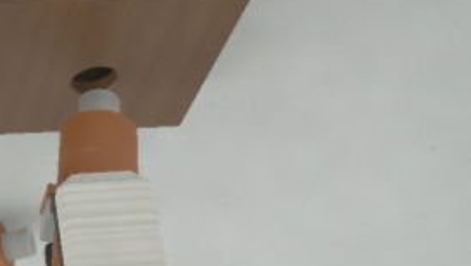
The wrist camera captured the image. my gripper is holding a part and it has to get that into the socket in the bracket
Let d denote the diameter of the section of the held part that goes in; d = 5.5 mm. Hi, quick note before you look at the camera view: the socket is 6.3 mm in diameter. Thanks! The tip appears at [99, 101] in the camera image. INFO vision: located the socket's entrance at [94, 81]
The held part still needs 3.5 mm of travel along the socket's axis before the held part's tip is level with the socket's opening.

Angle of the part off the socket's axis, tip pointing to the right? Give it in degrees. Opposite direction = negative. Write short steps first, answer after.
Tip at [99, 101]
10 mm back along its center line: [98, 163]
If it were straight, that would be at [112, 165]
The difference has a component of 13.4 px to the left
At about 7.73 px/mm, that's 13.4 / 7.73 = 1.7 mm
Its rear end leans asin(1.7 / 10) = 10° that way, so its tip points to the right
=> +10

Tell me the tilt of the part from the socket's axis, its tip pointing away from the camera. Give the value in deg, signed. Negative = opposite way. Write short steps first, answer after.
If it were straight, the part would be seen about 59° from end-on
It's seen about 53° from end-on
Its rear end leans 59 - 53 = 6° nearer to the camera, so its tip points further from the camera
=> +6

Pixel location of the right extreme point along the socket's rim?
[117, 76]

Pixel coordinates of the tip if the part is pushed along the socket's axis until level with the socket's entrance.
[94, 79]
